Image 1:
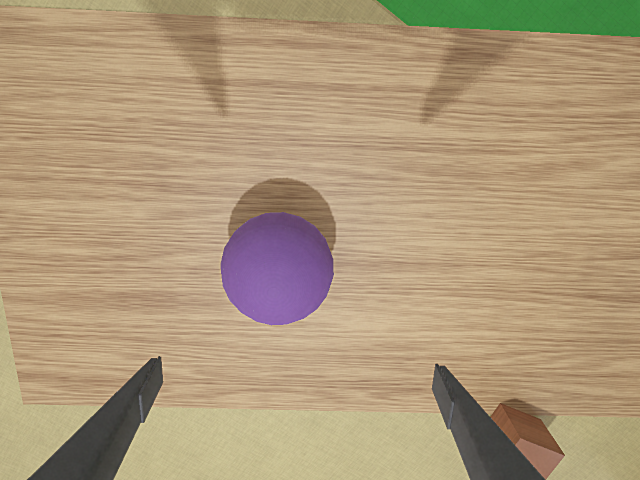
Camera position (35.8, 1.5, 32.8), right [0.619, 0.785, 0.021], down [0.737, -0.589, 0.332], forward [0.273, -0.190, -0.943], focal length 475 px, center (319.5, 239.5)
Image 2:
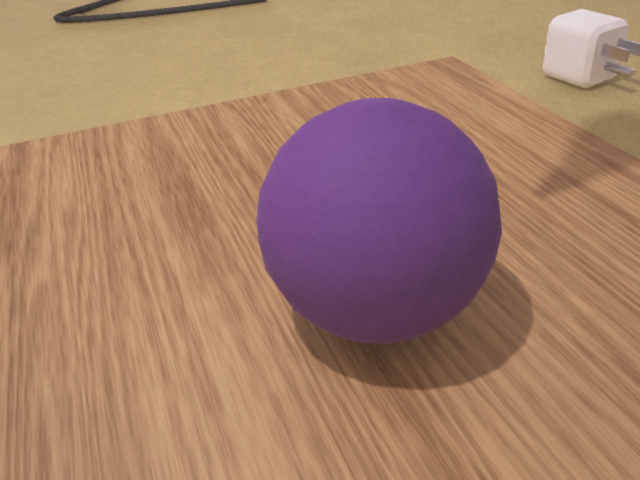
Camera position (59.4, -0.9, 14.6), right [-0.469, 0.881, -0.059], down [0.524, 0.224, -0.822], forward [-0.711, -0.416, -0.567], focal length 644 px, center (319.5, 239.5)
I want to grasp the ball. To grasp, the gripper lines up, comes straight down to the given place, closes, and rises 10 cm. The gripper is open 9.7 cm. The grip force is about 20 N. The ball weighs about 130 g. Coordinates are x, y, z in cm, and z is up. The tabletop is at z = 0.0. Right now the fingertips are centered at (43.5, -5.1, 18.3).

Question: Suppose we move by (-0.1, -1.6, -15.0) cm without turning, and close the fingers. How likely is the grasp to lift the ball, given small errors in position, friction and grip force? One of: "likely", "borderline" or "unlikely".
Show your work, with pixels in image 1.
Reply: Open fingertips: (210, 247) and (357, 252)
Their height above the table: 3.3 cm
Way in: clear.
The fingers overlap it by 4.0 cm from their tips.
Width at the pads: 7.2 cm
Once gripped, the pads press on it about 10° from head-on.
Weight: about 130 g
Center of mass: (277, 268), 1.2 cm horizontally from the middle of where it's gripped
The pads can hold that.
Answer: likely

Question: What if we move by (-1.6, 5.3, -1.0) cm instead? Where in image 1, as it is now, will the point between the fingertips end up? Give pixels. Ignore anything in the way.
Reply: (389, 243)

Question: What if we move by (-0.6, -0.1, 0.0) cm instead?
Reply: (286, 363)

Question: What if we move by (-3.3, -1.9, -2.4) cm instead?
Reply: (211, 306)

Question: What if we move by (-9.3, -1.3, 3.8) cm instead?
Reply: (3, 237)

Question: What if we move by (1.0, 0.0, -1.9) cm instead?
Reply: (315, 360)

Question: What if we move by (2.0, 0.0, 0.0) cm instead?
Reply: (333, 408)

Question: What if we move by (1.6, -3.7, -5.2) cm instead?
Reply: (261, 371)
